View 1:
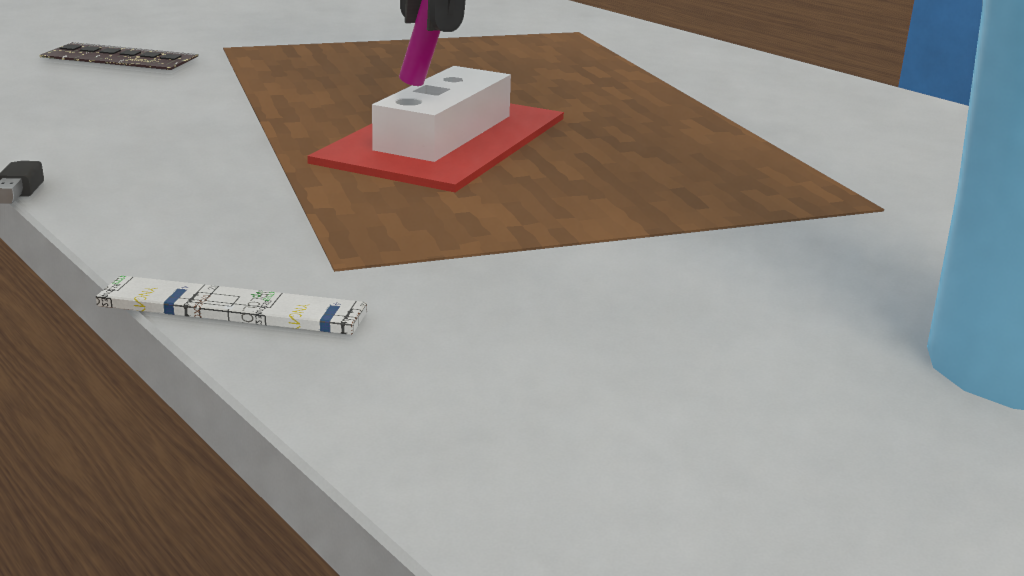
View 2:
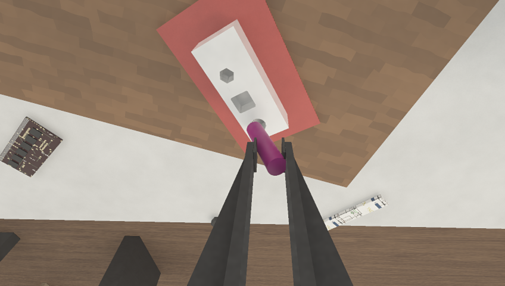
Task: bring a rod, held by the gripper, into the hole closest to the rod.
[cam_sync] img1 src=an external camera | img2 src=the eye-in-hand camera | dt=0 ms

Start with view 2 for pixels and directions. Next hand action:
Swing the rod's rear end 17° to the left and 9° further from the camera, pivoting on its tip. Shift the rod 3 mm to the right and 3 mm further from the camera. Then push it straight in.
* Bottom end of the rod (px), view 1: (411, 79)
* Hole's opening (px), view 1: (408, 101)
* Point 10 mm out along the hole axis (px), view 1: (408, 81)
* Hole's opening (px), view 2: (258, 125)
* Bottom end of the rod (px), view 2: (254, 129)
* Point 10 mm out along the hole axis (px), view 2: (257, 132)
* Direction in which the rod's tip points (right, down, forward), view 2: [-0.24, -0.47, 0.85]
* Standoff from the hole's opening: 10 mm
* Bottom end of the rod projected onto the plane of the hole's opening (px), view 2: (255, 122)
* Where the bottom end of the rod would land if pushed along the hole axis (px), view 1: (411, 99)
